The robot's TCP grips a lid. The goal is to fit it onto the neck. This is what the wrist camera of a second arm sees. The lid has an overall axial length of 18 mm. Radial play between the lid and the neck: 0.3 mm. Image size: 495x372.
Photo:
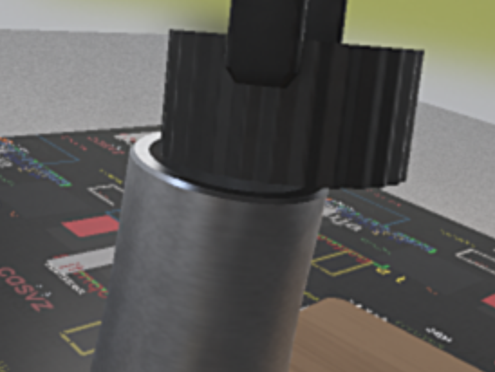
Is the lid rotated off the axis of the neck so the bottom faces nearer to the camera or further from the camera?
nearer
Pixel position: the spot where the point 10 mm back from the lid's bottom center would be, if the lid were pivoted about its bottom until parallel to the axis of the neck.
[293, 97]
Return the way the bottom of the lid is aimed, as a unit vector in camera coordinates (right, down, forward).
[-0.08, 0.98, 0.15]
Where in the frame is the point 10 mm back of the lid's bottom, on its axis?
[287, 95]
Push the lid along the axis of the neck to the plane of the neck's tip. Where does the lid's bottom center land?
[275, 179]
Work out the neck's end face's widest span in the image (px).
194
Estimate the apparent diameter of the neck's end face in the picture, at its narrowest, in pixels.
57
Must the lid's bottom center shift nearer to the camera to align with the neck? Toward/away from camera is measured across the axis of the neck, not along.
no
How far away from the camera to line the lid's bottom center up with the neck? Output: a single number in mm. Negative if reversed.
4.5
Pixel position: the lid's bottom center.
[279, 161]
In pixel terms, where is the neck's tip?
[229, 160]
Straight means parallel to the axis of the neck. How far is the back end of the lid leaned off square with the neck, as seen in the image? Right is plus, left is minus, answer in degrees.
-5°
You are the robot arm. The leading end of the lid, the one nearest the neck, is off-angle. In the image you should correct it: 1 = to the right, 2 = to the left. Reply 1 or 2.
2
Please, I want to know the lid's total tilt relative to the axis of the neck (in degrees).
9
